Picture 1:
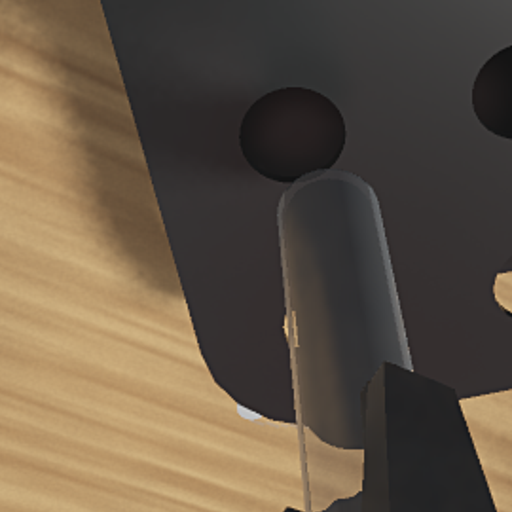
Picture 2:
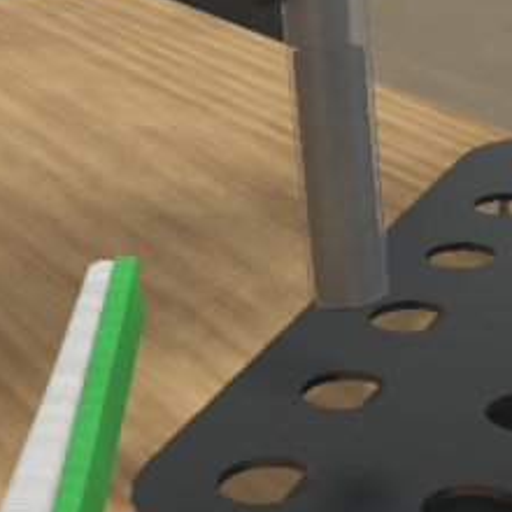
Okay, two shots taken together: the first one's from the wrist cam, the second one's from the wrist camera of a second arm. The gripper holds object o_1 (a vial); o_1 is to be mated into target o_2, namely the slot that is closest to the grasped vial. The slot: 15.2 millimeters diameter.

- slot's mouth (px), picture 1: [292, 136]
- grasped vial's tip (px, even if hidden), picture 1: [327, 209]
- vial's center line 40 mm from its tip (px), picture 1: [355, 396]
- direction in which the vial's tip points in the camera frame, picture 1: [-0.13, -0.60, 0.79]
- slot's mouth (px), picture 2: [344, 389]
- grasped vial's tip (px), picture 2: [349, 297]
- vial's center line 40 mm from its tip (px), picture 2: [329, 65]
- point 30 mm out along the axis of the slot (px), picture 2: [335, 227]
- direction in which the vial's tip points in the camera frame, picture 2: [0.06, 0.92, 0.38]
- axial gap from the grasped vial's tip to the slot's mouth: 1.8 cm
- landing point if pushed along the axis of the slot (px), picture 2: [355, 395]
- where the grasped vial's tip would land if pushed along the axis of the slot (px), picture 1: [314, 145]
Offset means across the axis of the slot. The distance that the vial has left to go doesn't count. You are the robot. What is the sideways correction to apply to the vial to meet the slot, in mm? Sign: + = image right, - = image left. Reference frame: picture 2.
-2 mm
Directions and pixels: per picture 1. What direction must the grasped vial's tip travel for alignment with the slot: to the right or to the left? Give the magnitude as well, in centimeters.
left, 0.3 cm
